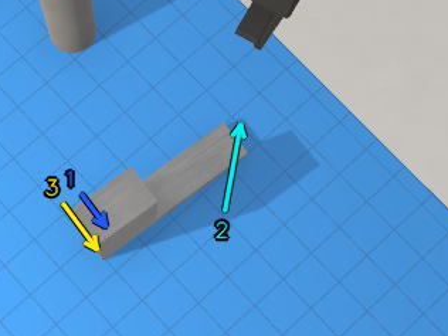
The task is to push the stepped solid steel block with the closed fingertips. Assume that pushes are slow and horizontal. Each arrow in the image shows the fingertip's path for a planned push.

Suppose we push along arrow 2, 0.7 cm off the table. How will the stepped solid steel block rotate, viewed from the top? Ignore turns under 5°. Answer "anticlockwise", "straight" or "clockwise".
anticlockwise
